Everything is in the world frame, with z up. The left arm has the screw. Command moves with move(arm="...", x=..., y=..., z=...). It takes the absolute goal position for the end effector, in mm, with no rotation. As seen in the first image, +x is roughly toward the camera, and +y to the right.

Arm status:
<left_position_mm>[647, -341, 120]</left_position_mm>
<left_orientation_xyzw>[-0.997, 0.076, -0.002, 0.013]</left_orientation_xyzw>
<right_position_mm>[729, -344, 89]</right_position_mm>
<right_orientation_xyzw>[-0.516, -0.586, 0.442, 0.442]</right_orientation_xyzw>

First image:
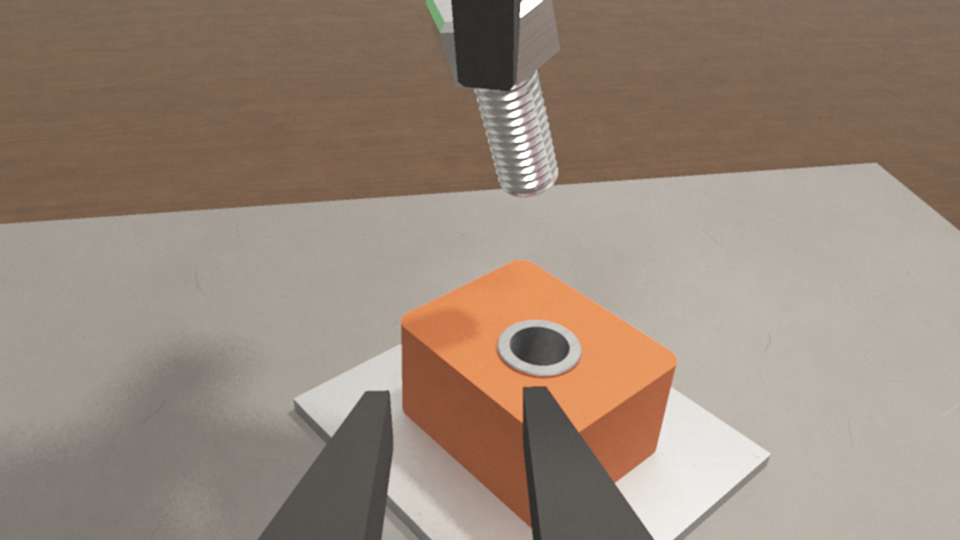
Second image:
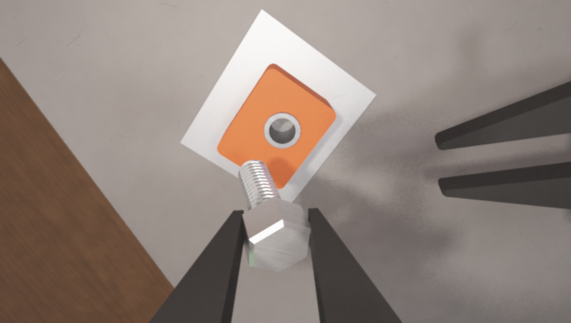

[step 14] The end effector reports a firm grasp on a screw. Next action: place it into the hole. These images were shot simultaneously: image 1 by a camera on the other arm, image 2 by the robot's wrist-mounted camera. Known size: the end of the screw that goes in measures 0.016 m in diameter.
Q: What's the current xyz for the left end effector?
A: [647, -341, 120]
